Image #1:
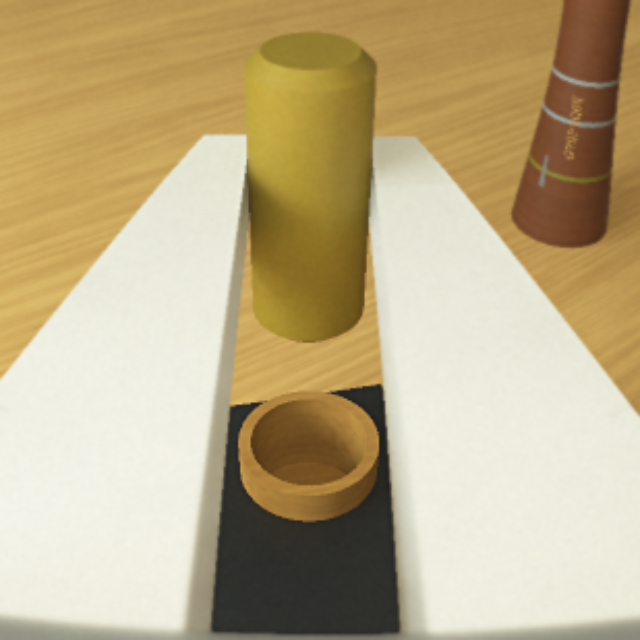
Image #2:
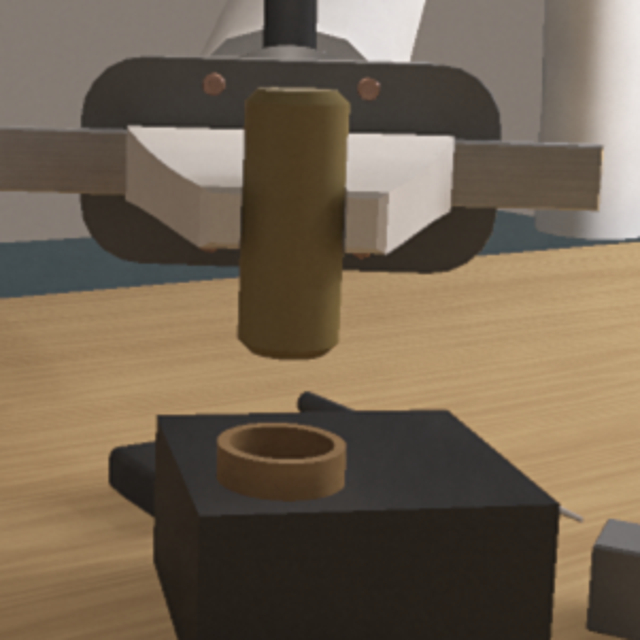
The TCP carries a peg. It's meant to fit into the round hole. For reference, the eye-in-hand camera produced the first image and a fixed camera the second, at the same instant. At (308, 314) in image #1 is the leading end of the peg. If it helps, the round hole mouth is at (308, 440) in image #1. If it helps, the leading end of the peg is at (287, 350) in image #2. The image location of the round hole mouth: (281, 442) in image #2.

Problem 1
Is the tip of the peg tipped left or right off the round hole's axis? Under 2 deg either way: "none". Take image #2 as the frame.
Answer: none
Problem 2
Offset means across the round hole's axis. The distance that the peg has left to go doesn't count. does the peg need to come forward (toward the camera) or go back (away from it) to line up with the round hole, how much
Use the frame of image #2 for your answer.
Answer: back, 9.1 mm
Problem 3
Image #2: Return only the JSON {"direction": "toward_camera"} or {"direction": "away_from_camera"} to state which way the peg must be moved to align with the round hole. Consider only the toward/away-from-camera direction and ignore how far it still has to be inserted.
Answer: {"direction": "away_from_camera"}
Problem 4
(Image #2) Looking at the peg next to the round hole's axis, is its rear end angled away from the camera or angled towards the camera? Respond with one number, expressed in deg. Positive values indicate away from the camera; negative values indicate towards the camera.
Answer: 0
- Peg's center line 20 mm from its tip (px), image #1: (309, 204)
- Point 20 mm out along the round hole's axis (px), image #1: (309, 348)
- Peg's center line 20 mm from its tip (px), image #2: (292, 231)
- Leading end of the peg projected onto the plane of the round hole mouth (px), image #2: (283, 459)
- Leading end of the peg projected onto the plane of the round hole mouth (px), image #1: (307, 399)
